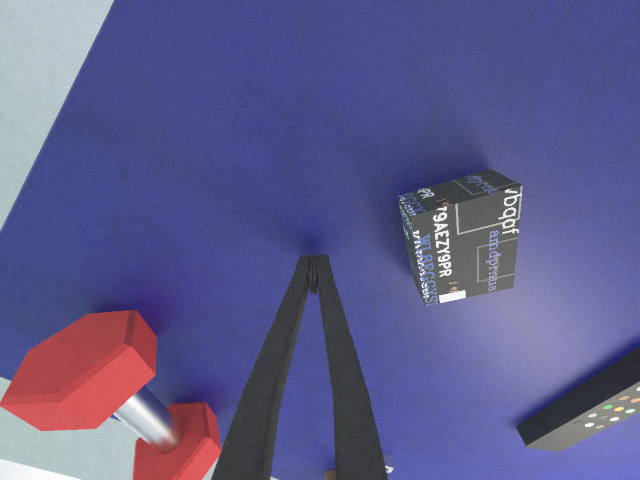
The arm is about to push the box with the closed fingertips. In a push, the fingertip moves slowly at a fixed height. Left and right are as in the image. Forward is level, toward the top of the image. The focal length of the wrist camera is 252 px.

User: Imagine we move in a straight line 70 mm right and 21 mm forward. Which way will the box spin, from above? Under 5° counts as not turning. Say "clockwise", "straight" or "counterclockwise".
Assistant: clockwise

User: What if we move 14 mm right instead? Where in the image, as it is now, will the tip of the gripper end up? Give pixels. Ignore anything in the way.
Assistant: (336, 262)
